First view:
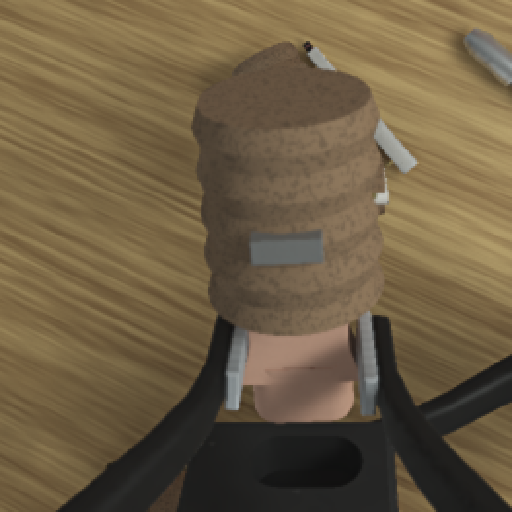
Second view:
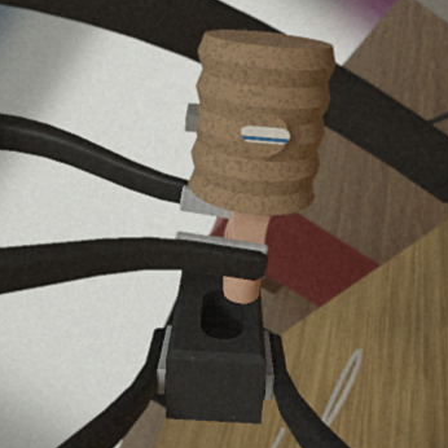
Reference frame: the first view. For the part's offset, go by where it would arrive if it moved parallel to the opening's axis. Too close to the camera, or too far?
Too far.

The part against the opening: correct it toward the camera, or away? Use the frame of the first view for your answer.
toward the camera

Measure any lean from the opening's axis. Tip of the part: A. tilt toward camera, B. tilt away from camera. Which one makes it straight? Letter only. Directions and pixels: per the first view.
B

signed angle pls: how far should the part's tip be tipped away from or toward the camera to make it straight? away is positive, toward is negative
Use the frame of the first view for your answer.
+3°

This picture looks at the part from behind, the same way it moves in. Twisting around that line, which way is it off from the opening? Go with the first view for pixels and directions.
Counterclockwise.

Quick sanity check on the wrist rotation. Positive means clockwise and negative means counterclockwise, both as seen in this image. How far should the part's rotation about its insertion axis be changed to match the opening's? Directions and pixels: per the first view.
2°

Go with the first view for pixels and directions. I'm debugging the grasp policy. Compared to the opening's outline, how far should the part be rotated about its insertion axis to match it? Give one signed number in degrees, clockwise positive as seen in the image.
2°
